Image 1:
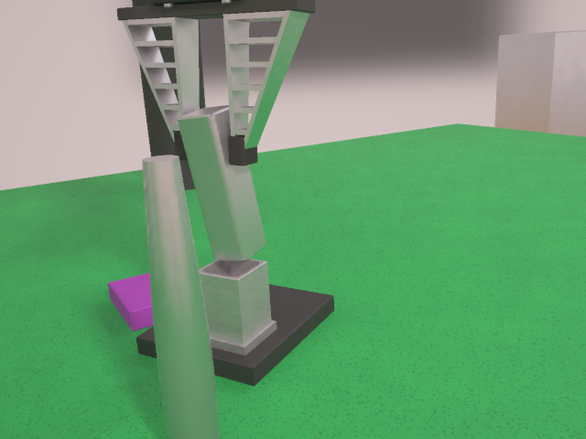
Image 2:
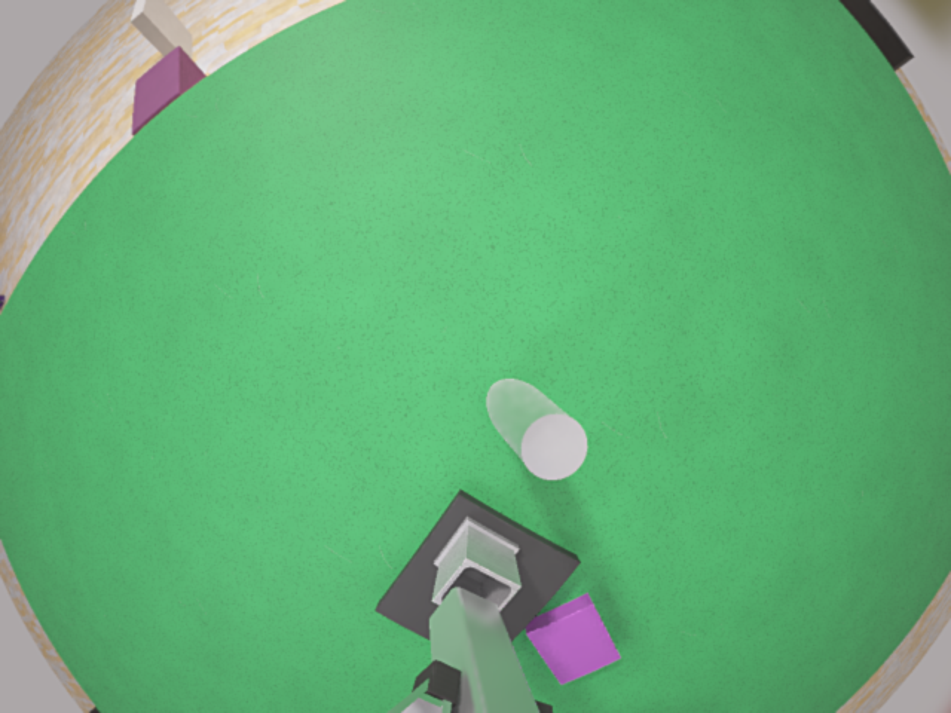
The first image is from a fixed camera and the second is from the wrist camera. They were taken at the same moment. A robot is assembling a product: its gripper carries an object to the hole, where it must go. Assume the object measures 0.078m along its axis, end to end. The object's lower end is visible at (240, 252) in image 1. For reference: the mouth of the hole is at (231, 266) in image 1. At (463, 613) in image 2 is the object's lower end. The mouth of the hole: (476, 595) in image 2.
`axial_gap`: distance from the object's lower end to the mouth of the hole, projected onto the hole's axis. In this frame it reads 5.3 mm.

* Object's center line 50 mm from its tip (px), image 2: (480, 691)
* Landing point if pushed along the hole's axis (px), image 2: (463, 606)
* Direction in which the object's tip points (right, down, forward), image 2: [-0.14, 0.07, 0.99]
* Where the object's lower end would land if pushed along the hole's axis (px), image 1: (241, 261)
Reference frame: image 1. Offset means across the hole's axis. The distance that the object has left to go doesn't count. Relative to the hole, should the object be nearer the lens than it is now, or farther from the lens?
Nearer
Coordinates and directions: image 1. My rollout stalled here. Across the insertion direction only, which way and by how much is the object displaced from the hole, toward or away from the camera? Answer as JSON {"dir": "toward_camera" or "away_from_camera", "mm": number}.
{"dir": "away_from_camera", "mm": 6}
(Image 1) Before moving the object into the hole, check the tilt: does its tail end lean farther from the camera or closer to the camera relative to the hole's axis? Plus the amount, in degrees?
Closer, 2 degrees
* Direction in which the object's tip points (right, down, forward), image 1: [0.19, 0.92, 0.33]
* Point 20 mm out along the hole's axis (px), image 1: (227, 230)
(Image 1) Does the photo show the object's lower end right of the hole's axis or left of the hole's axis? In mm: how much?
Right, 6 mm
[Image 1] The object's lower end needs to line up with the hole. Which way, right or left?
Left
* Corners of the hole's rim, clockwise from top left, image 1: (199, 271), (226, 256), (262, 261), (236, 277)
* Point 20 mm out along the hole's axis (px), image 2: (476, 622)
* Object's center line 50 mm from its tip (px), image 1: (219, 164)
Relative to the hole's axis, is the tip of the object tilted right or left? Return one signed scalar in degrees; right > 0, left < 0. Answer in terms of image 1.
8
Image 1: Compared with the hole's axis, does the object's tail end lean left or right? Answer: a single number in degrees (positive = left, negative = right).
8
